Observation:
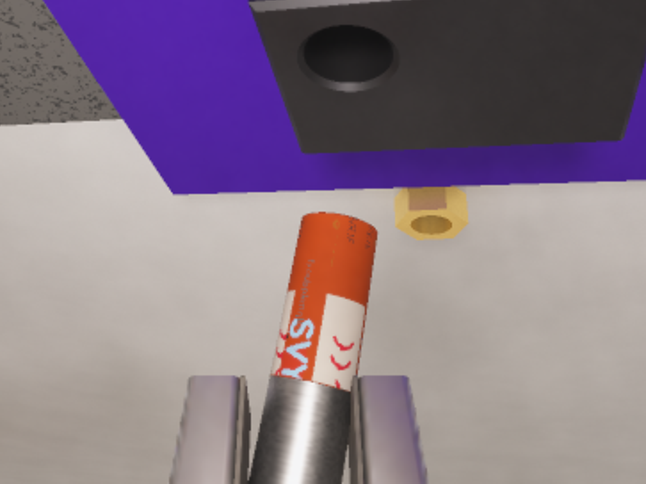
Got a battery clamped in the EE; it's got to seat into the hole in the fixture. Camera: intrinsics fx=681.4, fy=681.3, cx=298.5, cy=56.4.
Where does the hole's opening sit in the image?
(347, 60)
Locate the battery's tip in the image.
(339, 224)
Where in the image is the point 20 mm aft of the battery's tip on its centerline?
(320, 337)
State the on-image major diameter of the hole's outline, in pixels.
90
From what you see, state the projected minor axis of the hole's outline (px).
58
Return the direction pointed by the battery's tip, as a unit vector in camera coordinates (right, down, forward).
[0.20, -0.85, 0.49]
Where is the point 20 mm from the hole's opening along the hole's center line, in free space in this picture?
(344, 152)
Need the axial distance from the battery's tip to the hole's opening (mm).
22
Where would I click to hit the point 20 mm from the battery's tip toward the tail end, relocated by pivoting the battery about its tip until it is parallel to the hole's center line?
(335, 334)
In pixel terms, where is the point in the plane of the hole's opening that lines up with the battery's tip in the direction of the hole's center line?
(344, 125)
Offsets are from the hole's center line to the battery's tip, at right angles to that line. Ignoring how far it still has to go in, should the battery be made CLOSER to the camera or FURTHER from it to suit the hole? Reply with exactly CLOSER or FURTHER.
CLOSER
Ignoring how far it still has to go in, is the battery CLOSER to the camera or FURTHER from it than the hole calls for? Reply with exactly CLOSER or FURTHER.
FURTHER
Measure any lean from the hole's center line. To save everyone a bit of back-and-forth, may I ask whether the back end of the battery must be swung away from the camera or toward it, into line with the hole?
Toward
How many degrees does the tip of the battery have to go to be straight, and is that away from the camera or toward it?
10°, away from the camera
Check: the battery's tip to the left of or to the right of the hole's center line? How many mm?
0 mm
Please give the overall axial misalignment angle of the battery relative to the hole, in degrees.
12
